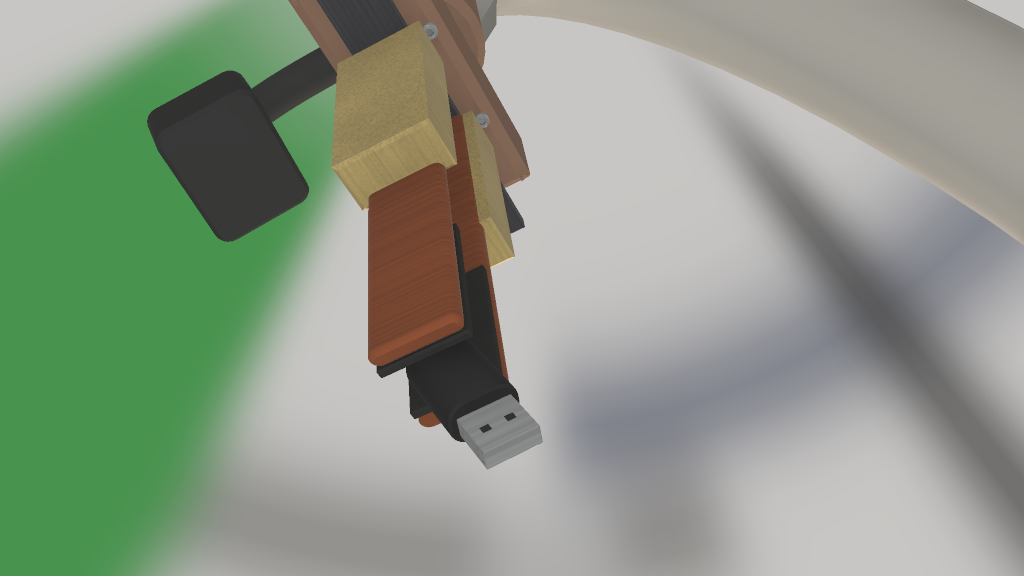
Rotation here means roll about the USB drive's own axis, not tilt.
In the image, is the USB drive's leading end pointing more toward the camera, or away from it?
toward
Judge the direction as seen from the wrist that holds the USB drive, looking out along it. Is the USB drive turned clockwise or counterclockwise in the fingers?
counterclockwise
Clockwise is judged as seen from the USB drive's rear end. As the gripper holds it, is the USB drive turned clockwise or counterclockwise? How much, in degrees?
counterclockwise, 17.9°
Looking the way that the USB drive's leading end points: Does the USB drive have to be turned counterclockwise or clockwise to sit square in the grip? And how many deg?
clockwise, 17.9°
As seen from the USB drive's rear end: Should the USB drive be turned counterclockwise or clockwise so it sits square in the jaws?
clockwise
